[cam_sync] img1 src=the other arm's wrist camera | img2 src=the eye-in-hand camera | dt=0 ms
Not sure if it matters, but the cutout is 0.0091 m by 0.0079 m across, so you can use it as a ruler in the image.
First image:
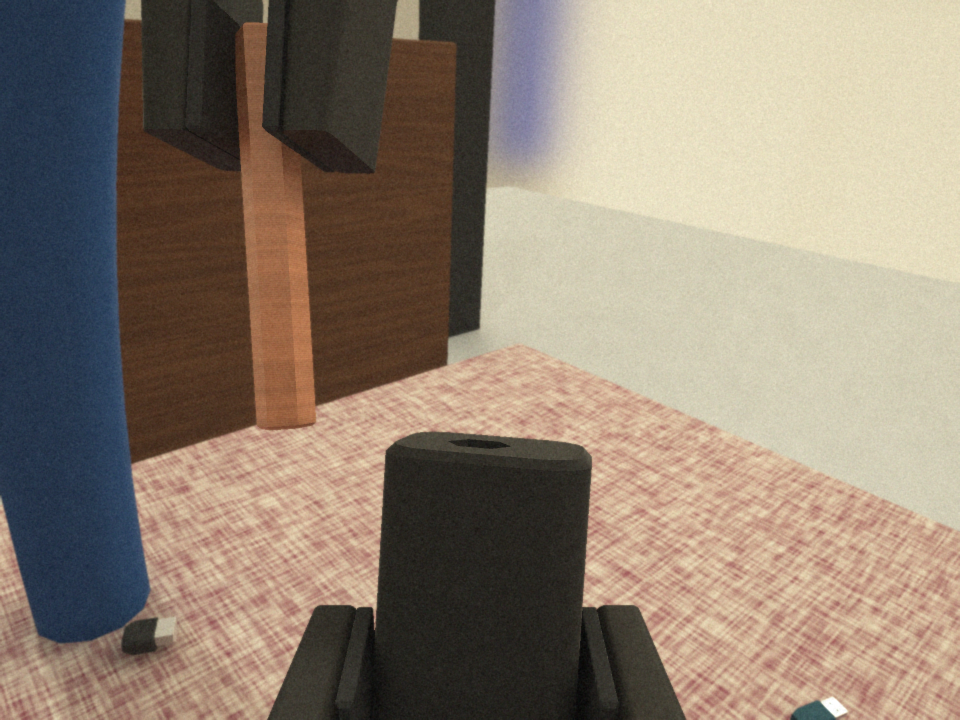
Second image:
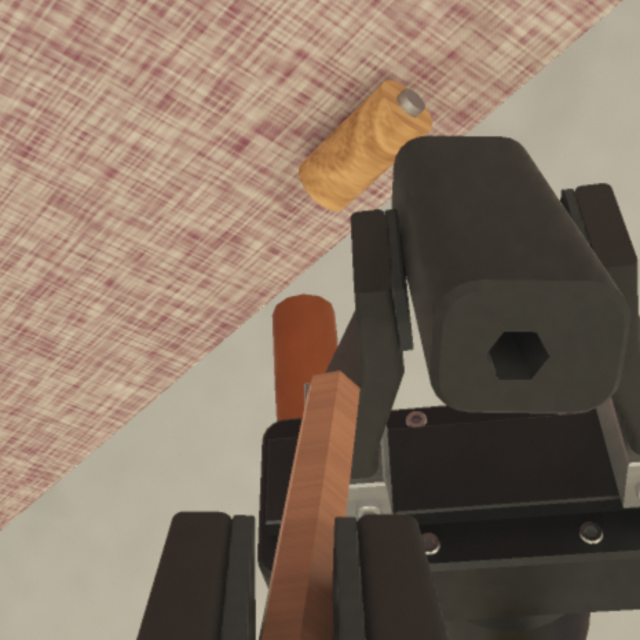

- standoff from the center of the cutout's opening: 0.8 mm
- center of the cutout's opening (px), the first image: (479, 443)
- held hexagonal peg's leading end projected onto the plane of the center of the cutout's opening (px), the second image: (333, 388)
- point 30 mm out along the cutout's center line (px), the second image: (575, 501)
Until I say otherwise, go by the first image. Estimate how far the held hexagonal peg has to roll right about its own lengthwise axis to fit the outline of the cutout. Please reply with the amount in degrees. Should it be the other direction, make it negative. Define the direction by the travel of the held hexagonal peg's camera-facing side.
-17
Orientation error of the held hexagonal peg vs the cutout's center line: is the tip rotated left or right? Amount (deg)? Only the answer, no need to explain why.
right, 7 degrees
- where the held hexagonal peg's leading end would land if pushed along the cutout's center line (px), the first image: (286, 433)
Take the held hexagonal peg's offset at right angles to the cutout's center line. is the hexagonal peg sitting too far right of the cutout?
no
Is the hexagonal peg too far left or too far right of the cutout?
left
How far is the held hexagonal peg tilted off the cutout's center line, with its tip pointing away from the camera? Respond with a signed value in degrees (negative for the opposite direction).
-2
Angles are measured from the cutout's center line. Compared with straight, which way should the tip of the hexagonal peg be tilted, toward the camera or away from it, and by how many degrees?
Away from the camera, 2°
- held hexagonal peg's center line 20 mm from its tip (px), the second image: (318, 483)
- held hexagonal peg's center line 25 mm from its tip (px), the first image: (275, 245)
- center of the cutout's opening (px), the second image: (517, 356)
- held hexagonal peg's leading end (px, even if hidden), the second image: (333, 391)
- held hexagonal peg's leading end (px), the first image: (286, 427)
